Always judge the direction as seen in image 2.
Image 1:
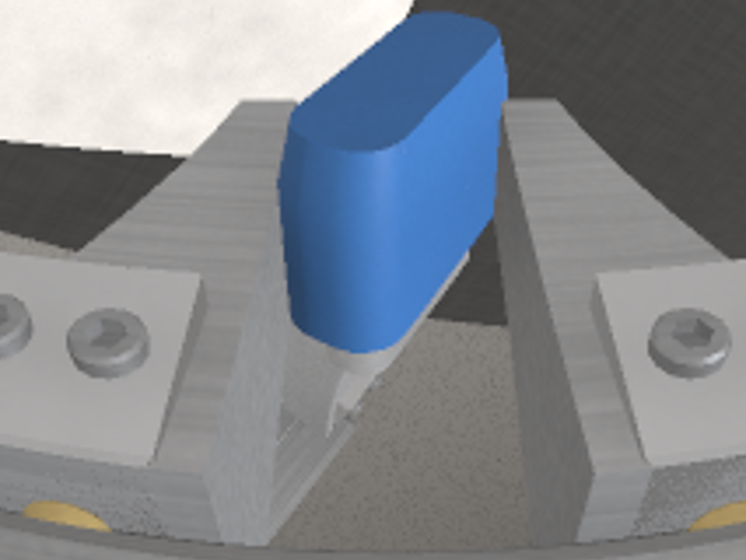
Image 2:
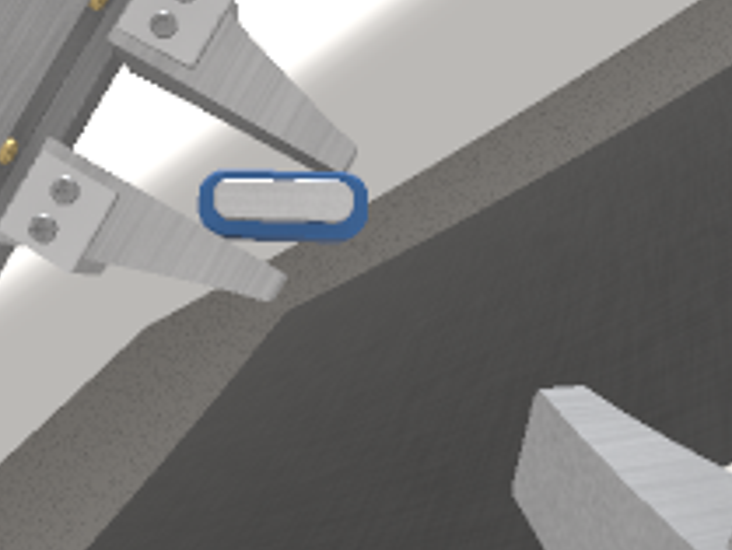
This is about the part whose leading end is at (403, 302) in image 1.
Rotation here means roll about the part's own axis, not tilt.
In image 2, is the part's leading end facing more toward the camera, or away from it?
toward
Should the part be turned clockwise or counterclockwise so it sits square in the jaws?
clockwise
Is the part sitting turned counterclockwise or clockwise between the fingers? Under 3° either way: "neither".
counterclockwise
